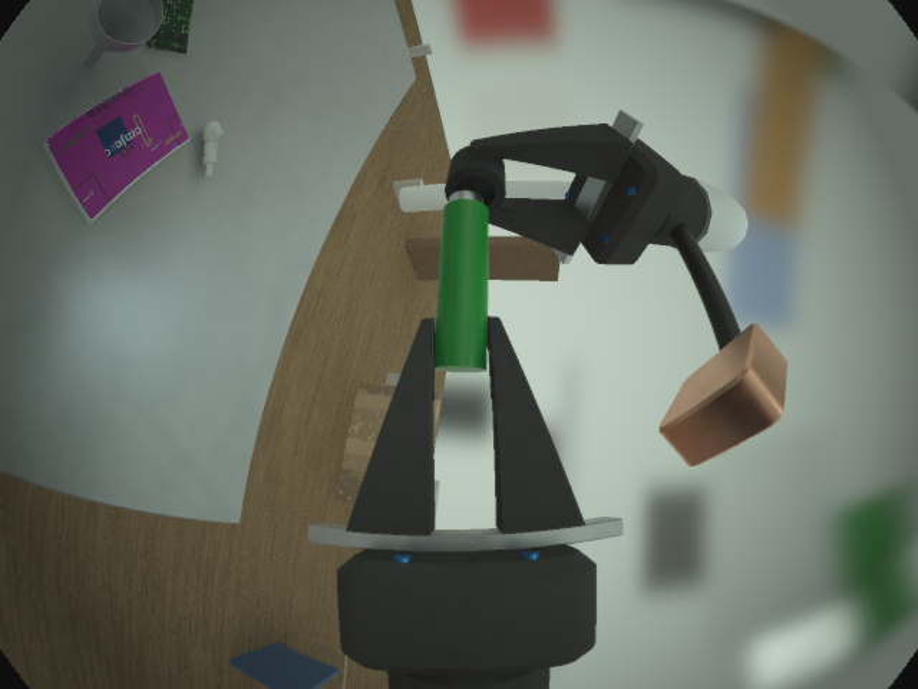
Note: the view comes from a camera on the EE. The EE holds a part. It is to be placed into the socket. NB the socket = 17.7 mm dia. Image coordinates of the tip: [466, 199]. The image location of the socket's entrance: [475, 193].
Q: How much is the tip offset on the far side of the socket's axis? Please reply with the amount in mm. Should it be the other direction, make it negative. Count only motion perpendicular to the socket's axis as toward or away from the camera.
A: +2.3

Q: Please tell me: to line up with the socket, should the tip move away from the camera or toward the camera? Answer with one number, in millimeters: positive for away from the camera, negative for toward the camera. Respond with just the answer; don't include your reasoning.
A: -2.3

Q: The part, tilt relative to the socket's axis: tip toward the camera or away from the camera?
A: toward

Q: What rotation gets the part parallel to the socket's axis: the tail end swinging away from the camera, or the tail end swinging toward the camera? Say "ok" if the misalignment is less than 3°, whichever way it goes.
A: toward

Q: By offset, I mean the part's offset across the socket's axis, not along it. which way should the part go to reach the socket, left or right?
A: right

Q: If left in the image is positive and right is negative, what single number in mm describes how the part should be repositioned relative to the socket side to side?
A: -3.7 mm

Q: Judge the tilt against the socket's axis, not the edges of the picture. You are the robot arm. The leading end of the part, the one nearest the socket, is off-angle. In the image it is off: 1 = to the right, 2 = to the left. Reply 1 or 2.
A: 2

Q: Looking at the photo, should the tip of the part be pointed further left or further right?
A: It should be pointed further right.

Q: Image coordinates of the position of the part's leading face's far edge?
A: [465, 208]

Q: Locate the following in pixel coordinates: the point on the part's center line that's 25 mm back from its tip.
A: [464, 248]

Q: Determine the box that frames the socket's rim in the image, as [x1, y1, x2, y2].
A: [455, 176, 495, 208]

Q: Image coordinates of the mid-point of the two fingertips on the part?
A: [460, 321]

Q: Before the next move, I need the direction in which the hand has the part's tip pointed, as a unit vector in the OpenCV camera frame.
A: [0.04, -0.98, 0.19]

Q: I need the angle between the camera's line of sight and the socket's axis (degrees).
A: 33

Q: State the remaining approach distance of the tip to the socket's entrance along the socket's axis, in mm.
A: 2.7 mm

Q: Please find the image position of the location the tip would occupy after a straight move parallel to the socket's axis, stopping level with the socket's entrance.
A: [466, 196]

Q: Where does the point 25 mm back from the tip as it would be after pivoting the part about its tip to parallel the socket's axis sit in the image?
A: [461, 235]
